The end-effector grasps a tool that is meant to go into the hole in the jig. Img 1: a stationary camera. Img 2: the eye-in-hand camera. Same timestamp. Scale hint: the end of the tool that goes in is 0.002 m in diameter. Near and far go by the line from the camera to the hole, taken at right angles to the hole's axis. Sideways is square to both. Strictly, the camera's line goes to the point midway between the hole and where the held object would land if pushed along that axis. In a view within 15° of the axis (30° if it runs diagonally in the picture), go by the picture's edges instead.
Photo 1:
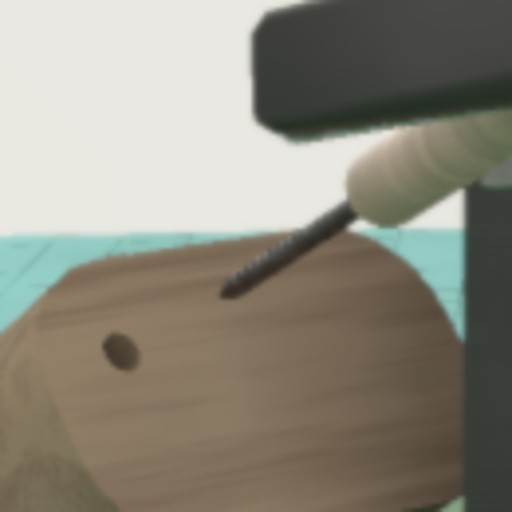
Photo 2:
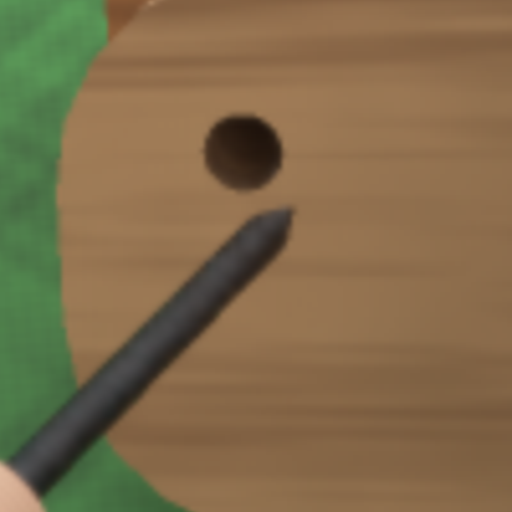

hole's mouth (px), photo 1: (121, 352)
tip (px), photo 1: (220, 296)
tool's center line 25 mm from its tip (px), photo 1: (338, 218)
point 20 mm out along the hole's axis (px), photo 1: (246, 241)
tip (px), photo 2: (290, 209)
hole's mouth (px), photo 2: (243, 152)
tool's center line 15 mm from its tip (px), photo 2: (165, 336)
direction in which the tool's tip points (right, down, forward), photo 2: [0.55, -0.26, 0.79]
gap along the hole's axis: 11.0 mm
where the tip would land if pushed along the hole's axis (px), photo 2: (309, 168)
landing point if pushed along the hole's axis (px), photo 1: (152, 355)
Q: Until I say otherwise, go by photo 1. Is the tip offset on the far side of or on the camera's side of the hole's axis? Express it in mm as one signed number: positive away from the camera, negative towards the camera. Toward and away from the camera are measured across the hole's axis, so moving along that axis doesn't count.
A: 2.6
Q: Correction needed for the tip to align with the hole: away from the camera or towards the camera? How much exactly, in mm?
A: 2.6 mm towards
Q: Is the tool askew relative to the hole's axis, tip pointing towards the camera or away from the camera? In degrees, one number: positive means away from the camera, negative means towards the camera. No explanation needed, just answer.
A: 20
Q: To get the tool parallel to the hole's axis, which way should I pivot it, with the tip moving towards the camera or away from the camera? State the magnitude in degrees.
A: 20° towards
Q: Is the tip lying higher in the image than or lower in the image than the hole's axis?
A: lower
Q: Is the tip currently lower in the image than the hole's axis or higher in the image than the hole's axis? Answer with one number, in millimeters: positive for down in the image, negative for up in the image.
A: 2.1
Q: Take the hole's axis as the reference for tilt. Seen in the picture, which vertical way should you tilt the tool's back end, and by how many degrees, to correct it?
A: Up, 3°
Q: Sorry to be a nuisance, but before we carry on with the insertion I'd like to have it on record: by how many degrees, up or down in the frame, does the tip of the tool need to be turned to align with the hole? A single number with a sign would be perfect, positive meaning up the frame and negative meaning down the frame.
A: -3°
